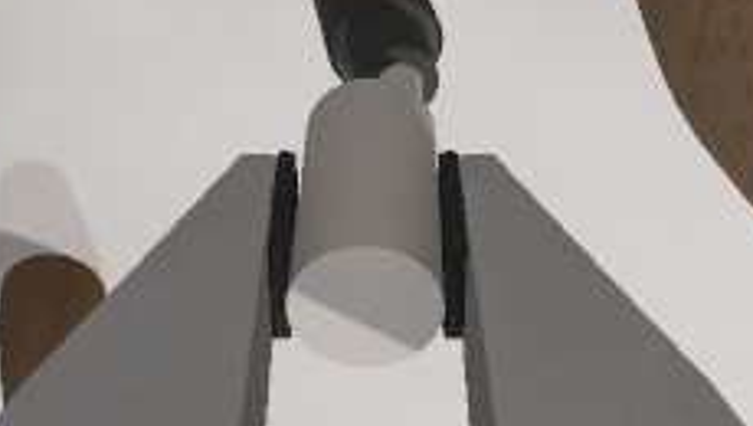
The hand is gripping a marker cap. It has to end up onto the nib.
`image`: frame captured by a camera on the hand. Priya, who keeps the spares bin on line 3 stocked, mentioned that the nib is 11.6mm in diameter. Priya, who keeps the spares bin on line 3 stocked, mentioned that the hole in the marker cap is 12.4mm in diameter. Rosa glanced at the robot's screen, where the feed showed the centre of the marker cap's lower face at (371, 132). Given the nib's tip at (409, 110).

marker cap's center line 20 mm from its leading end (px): (368, 226)
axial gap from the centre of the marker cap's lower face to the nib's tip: 4.0 mm
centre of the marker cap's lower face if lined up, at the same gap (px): (414, 126)
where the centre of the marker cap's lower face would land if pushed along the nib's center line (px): (366, 116)

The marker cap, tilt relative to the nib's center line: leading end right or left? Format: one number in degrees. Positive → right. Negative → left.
9

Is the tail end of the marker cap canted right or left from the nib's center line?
left

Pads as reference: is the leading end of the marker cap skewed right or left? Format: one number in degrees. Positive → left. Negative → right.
-1
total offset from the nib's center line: 5.4 mm
